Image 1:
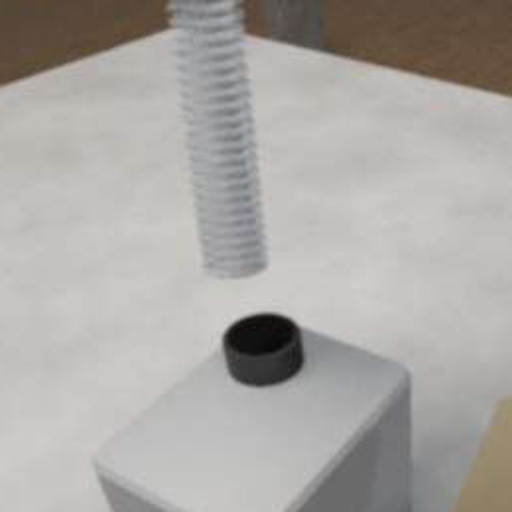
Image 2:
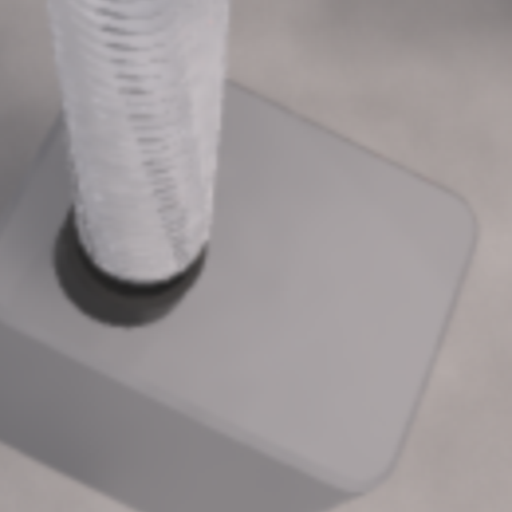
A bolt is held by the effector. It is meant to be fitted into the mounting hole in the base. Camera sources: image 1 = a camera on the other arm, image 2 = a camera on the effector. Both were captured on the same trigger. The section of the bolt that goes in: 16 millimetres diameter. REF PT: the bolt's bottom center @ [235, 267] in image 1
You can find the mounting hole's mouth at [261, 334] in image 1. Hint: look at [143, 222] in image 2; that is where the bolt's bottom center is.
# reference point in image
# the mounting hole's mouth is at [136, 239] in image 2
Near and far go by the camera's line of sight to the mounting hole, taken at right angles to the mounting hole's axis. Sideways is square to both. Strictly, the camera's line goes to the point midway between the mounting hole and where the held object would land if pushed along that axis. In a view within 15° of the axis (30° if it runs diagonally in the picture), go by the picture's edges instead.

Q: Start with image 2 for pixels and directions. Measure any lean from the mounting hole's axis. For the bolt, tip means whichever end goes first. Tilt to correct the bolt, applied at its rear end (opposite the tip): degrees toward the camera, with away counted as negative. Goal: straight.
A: -7°

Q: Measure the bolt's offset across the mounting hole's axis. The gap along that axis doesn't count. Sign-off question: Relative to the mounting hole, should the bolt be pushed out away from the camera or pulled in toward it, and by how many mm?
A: Out away from the camera, 5 mm

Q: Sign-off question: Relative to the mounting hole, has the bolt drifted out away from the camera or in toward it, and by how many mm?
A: In toward the camera, 5 mm

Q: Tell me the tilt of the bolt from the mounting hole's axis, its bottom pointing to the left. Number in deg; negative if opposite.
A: -11

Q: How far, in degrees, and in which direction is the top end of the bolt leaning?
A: 11° to the left
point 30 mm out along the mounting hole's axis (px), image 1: [241, 225]
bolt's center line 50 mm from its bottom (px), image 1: [207, 29]
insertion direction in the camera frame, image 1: [0.03, 0.74, 0.67]
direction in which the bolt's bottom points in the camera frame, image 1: [0.02, 0.87, 0.49]
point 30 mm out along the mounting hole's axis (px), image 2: [192, 147]
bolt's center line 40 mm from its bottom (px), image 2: [141, 71]
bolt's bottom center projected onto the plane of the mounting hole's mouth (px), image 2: [115, 268]
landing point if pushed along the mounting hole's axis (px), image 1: [246, 326]
